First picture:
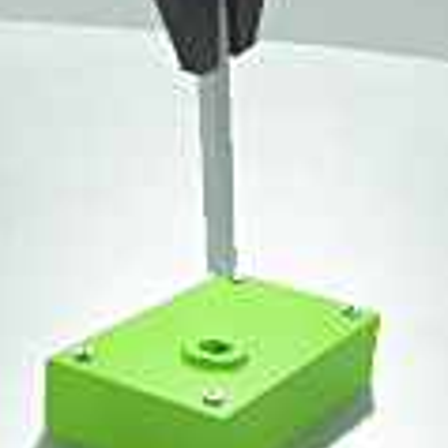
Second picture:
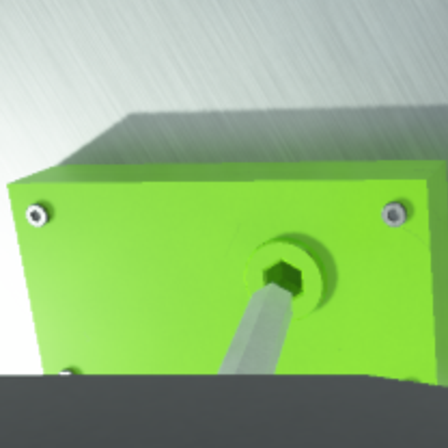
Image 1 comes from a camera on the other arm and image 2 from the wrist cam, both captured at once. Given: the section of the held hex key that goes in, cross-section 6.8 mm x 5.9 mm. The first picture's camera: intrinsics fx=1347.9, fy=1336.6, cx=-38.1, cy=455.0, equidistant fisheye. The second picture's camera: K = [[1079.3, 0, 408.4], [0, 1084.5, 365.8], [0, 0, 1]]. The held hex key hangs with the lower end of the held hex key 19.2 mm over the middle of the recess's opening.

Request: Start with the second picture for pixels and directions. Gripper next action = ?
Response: Tilt the held hex key's tail end 13.0° left, pivoting on its tip. Turn it 3.3° counterclockwise, as seen from its tail end. Move the held hex key 5 mm left and 3 mm down in the image. Then push it straight in.
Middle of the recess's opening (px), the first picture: [215, 347]
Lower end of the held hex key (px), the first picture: [221, 270]
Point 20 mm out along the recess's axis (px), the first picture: [223, 257]
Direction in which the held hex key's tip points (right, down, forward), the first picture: [0.13, 0.78, 0.61]
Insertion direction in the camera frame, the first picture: [-0.01, 0.88, 0.47]
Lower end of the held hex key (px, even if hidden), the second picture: [273, 303]
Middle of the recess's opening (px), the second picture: [283, 281]
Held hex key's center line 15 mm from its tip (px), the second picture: [260, 337]
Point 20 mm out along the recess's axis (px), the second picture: [240, 320]
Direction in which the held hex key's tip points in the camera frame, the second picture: [0.00, -0.37, 0.93]
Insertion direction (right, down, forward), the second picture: [0.23, -0.36, 0.90]
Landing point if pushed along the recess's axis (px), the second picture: [311, 267]
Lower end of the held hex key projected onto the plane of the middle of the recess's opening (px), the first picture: [213, 357]
